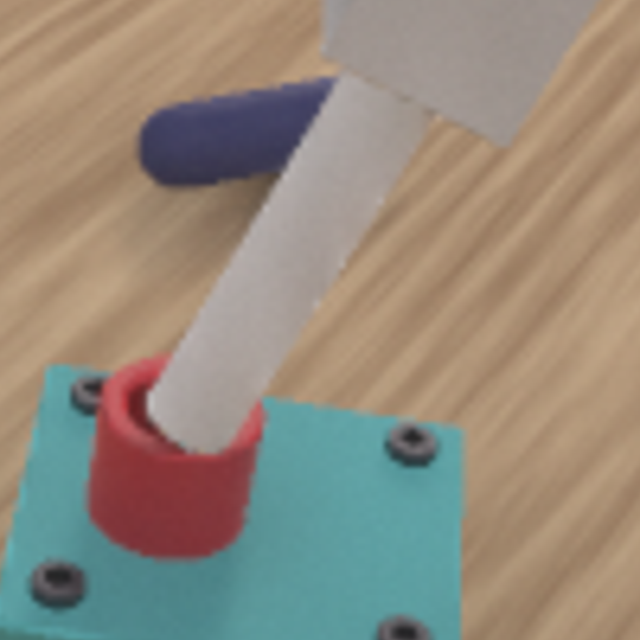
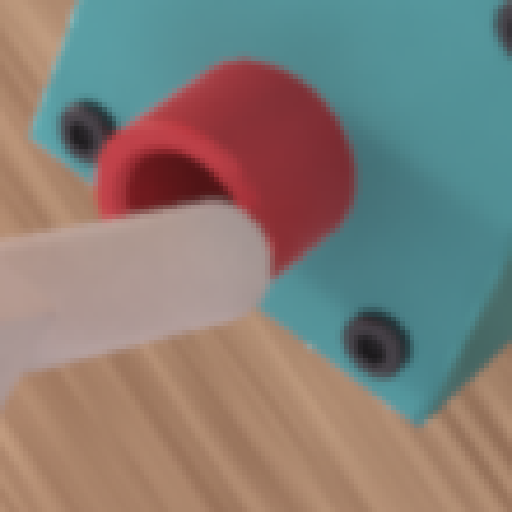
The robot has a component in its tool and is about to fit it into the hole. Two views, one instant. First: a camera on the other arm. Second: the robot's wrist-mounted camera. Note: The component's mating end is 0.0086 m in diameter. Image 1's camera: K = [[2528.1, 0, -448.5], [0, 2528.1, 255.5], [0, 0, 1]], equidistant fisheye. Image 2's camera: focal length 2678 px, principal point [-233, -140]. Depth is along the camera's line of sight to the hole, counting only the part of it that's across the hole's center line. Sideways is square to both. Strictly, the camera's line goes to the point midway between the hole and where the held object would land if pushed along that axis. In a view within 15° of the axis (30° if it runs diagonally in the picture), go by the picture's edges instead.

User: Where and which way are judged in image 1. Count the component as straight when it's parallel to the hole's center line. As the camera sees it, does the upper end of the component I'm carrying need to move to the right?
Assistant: No
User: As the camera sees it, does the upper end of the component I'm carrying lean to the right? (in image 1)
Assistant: Yes
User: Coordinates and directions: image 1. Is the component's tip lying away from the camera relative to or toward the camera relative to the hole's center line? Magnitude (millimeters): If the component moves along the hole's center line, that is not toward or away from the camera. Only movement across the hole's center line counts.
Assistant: 4.8 mm toward
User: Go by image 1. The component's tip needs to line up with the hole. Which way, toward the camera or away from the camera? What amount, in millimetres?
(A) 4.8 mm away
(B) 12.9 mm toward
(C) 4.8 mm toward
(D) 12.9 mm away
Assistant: A
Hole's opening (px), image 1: [183, 404]
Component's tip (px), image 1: [185, 425]
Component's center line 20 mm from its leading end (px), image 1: [291, 255]
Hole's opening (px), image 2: [178, 218]
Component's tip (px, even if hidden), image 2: [221, 260]
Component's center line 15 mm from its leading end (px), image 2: [116, 283]
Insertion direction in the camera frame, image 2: [0.66, -0.32, 0.68]
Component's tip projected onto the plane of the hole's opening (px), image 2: [232, 252]
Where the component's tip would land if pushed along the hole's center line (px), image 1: [183, 437]
